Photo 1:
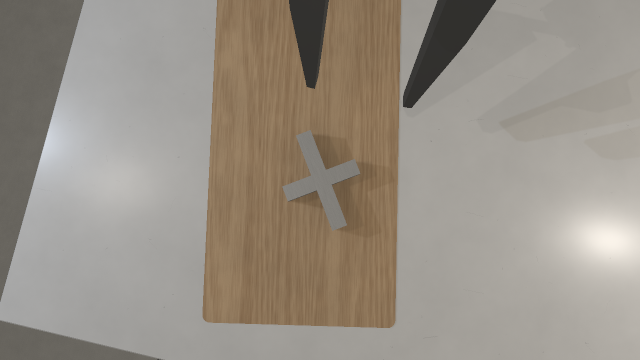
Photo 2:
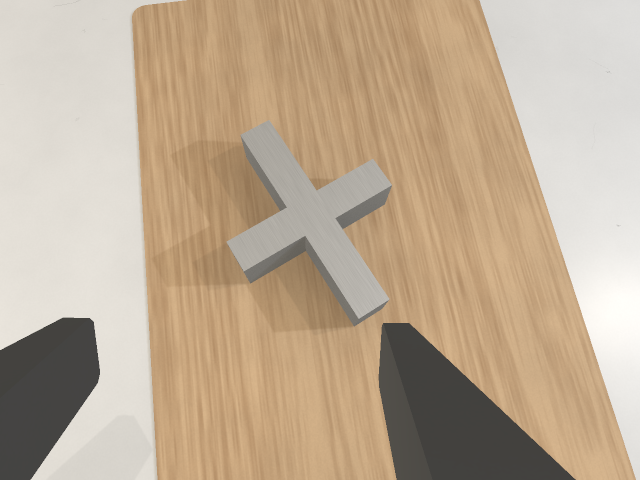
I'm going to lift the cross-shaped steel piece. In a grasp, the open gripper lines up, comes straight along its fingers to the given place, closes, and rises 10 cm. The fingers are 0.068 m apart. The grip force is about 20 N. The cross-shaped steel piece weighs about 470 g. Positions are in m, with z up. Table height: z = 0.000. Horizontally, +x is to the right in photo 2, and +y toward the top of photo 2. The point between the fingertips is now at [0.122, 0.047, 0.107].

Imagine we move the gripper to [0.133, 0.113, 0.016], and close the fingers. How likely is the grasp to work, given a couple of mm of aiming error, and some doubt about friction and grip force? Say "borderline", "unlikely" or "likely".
borderline

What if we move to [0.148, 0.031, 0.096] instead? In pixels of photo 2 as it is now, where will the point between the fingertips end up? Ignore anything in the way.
[346, 421]

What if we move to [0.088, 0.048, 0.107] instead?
[97, 348]

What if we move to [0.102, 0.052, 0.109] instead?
[154, 327]

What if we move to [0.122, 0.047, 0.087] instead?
[249, 356]

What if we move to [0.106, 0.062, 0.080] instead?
[201, 310]

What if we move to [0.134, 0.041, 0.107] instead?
[290, 376]

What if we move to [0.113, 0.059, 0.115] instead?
[197, 296]

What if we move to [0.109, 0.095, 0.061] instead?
[229, 227]
